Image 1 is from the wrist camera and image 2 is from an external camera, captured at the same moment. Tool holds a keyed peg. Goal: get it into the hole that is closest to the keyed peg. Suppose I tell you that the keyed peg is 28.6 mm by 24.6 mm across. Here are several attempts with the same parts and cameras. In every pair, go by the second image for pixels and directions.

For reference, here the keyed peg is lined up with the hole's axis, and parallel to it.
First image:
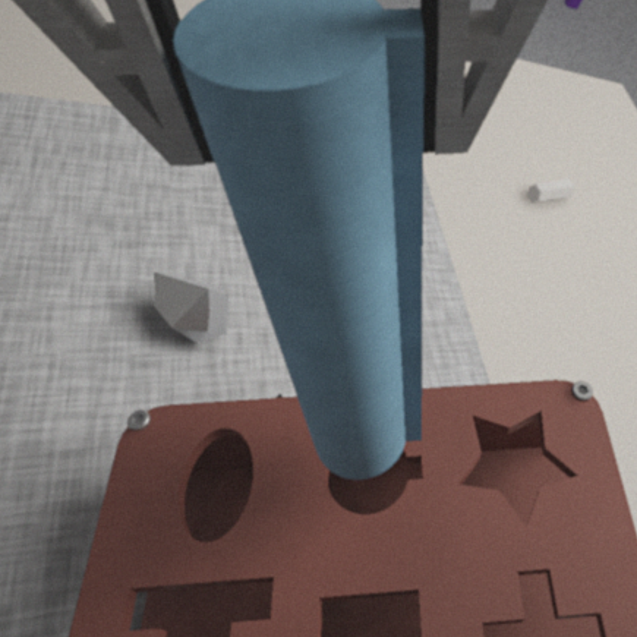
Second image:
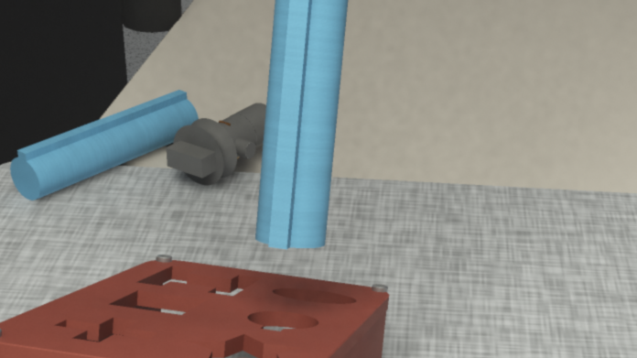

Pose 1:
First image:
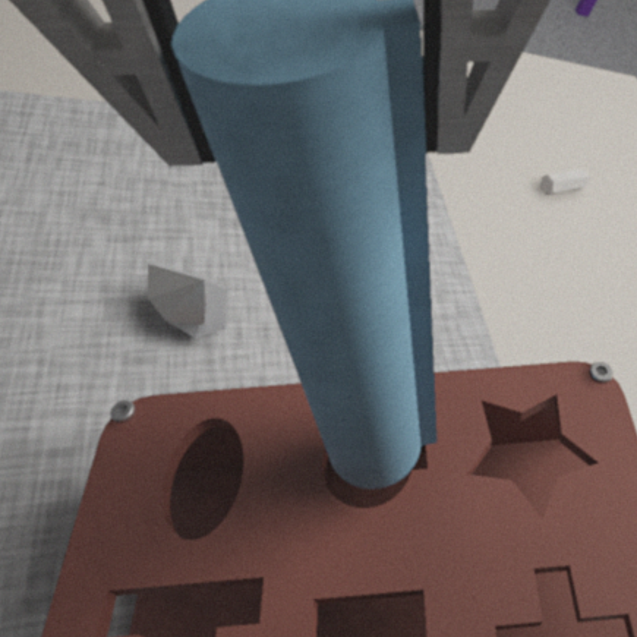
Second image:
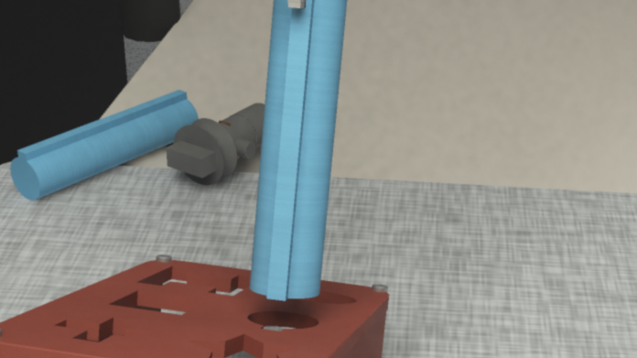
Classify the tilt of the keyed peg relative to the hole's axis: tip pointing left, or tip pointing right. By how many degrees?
0°
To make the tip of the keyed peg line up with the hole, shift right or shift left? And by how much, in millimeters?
right, 0.4 mm
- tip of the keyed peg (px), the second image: [284, 290]
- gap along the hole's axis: 11.5 mm
